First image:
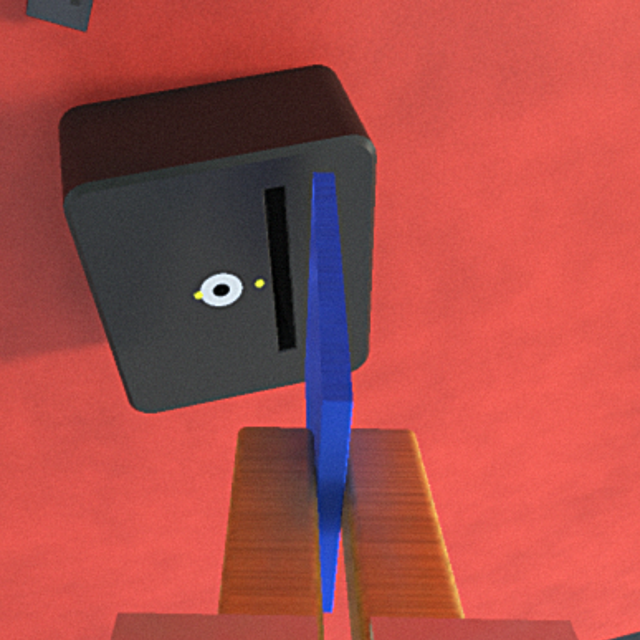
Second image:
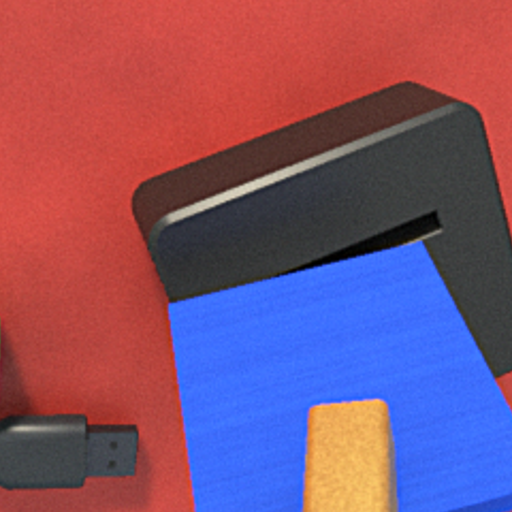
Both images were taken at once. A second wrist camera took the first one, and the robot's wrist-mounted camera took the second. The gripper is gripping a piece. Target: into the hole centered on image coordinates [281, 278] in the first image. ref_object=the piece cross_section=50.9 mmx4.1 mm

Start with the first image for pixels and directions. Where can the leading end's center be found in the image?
(318, 280)

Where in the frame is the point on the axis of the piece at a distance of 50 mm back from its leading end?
(324, 444)

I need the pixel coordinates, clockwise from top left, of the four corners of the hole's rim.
(263, 190), (284, 186), (295, 348), (279, 352)

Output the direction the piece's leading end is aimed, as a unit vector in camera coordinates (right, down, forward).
[0.01, -0.67, 0.74]

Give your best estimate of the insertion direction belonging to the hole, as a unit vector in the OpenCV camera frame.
[-0.21, -0.75, 0.63]

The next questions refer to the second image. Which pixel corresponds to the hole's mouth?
(332, 264)

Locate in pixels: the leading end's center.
(297, 280)

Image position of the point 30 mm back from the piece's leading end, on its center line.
(329, 376)

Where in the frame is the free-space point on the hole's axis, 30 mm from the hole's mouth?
(379, 314)

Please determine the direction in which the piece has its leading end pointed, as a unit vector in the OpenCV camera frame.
[-0.23, -0.57, 0.79]

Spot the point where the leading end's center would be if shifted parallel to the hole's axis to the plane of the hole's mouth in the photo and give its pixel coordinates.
(280, 258)

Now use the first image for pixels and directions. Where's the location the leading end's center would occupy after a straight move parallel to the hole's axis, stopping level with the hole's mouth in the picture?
(303, 240)

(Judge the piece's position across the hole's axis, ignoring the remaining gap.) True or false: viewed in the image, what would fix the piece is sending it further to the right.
False

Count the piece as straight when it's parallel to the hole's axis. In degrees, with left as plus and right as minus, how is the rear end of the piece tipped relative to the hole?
+10°

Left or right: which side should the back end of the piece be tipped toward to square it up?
Right

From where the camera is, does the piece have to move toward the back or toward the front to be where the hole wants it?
back

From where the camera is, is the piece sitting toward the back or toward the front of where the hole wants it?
front

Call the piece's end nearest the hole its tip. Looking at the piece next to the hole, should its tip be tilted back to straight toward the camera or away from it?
Its tip should be tilted back toward the camera.

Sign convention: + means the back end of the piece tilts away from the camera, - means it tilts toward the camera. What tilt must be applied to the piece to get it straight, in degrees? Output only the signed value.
+11

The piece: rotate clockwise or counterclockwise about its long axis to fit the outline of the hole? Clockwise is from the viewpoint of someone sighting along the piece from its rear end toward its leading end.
counterclockwise
